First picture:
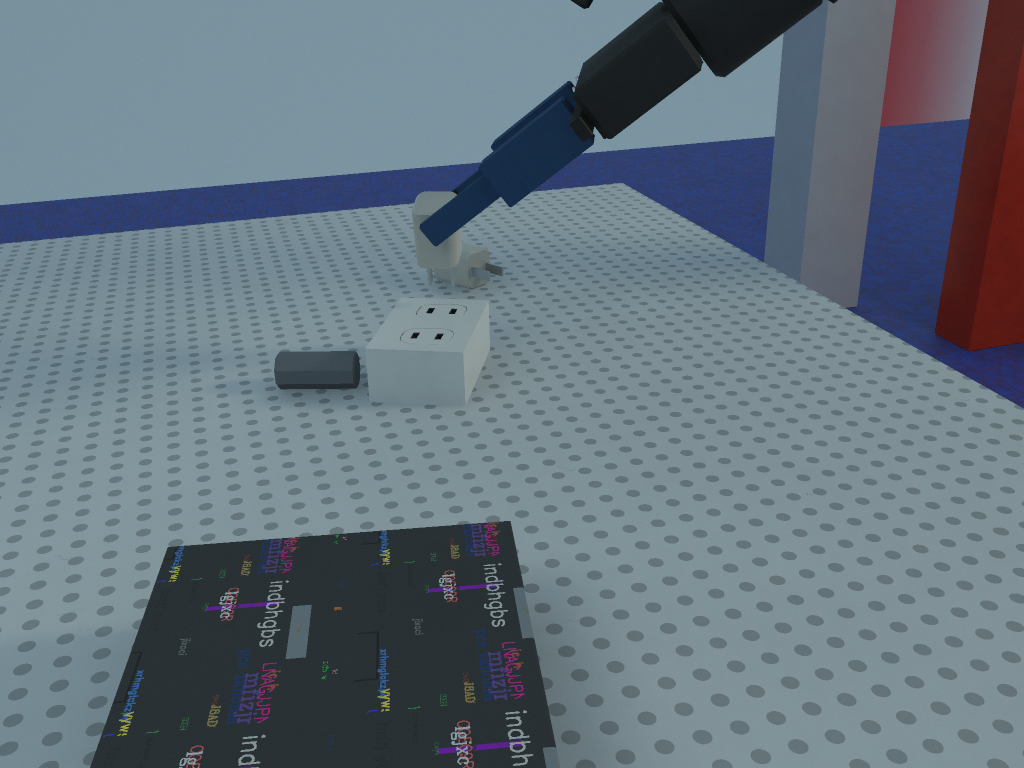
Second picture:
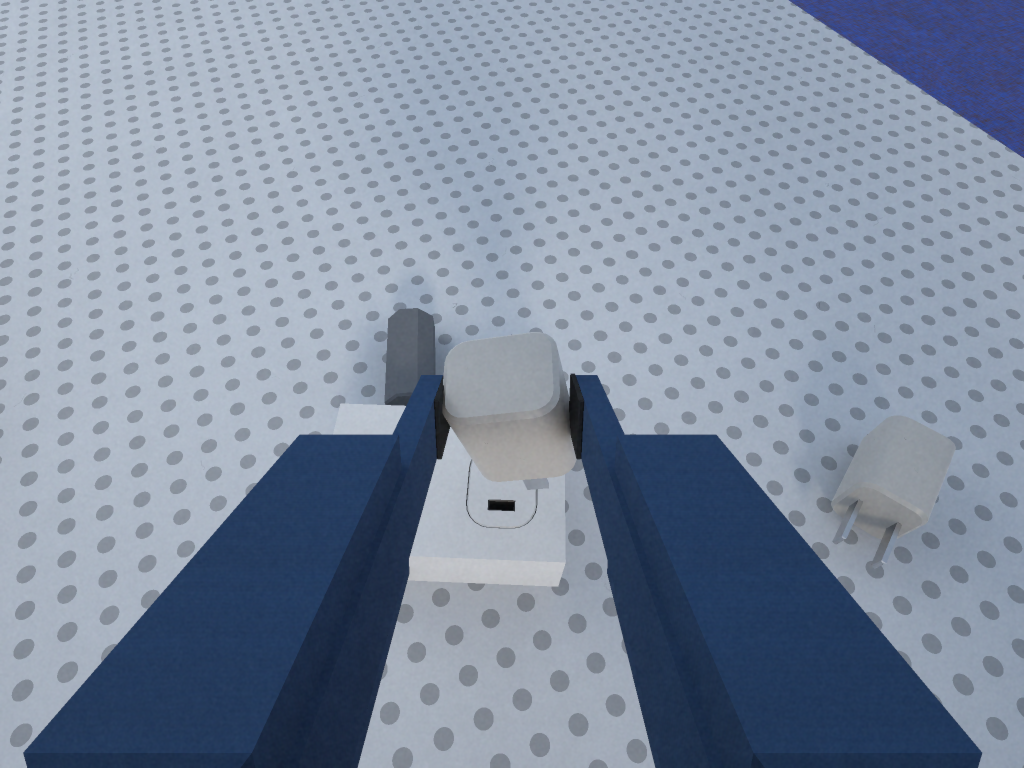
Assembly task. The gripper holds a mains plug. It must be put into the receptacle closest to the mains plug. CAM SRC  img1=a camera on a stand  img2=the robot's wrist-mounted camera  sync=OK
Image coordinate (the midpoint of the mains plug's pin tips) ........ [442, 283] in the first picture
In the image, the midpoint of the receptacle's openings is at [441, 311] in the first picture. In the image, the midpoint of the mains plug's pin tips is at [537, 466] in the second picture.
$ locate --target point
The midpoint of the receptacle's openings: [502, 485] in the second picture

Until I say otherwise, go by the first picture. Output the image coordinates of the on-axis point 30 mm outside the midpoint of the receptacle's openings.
[439, 258]
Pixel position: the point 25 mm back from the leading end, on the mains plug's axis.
[438, 243]
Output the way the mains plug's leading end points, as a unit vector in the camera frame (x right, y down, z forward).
[0.04, 0.80, 0.60]
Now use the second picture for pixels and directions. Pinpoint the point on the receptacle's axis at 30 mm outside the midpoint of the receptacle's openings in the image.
[501, 441]
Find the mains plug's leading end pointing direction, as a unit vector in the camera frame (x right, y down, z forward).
[0.21, 0.51, 0.83]
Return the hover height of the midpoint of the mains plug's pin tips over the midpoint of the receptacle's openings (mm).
12.3 mm
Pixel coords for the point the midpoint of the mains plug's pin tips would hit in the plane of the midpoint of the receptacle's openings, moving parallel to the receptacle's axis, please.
[536, 483]
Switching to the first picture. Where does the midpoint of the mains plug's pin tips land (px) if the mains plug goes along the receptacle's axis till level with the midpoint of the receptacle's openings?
[443, 304]
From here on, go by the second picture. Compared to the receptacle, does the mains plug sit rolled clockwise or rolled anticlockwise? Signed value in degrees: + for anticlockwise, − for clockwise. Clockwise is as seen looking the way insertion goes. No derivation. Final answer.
2.3
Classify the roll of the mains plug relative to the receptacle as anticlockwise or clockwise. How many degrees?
anticlockwise, 2.3°
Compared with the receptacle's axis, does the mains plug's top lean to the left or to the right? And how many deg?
left, 12.2°
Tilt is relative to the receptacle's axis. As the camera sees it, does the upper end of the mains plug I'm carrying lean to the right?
No
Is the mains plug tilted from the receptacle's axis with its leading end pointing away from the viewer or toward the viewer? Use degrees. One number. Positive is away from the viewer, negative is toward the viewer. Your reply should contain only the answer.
0.9
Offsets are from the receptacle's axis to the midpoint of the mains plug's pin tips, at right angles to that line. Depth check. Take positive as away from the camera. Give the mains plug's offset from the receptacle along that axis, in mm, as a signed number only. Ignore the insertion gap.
+1.3
